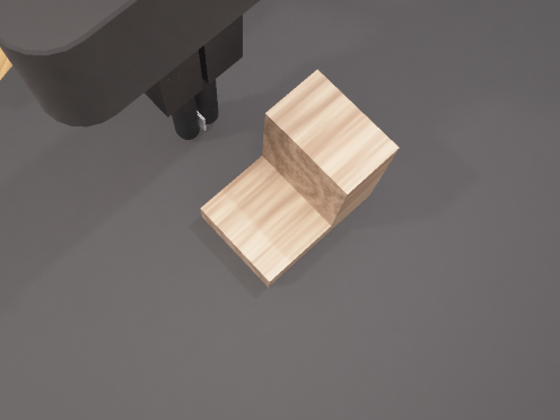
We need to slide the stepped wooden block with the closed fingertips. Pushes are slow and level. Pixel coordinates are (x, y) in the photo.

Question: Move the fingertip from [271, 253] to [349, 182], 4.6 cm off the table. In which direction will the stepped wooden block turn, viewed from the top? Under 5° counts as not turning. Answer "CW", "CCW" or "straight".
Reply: CCW
